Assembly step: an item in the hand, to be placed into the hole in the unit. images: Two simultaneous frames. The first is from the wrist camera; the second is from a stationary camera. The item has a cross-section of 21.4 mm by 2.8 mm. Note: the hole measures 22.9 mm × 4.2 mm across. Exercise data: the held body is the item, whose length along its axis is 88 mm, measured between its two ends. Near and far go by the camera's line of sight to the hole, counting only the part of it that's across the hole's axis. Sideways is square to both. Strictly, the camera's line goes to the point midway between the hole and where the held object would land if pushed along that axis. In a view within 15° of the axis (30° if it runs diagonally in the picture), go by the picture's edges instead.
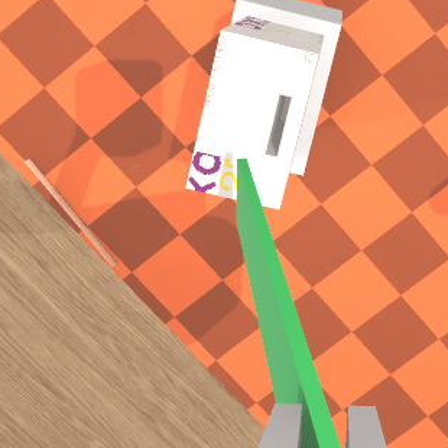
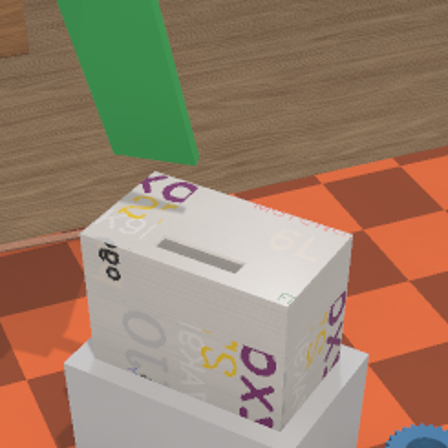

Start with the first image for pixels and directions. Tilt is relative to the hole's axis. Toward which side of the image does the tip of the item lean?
Left
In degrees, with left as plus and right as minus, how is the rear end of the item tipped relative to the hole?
-21°
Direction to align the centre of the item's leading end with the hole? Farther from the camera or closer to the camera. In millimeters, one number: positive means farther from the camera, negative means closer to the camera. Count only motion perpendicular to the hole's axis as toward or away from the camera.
-15.6
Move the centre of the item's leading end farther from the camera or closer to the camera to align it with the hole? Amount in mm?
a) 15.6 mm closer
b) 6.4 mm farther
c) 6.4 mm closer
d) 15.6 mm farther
a
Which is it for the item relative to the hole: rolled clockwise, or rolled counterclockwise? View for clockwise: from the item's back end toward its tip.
counterclockwise
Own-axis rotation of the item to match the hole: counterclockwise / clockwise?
clockwise
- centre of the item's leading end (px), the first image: (241, 189)
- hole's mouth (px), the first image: (278, 126)
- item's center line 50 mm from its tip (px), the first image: (275, 317)
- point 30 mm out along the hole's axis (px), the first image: (261, 165)
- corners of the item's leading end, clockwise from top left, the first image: (237, 158), (246, 157), (244, 219), (236, 221)
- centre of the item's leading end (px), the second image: (156, 156)
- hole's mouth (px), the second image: (198, 254)
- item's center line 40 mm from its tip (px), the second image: (113, 21)
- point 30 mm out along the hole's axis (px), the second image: (196, 140)
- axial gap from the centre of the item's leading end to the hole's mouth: 19.3 mm
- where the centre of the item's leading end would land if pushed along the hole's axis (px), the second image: (160, 226)
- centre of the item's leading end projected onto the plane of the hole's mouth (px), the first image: (254, 161)
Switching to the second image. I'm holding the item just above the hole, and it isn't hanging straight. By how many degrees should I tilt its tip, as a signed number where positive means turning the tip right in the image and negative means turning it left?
-10°
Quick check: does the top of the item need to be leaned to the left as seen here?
No.
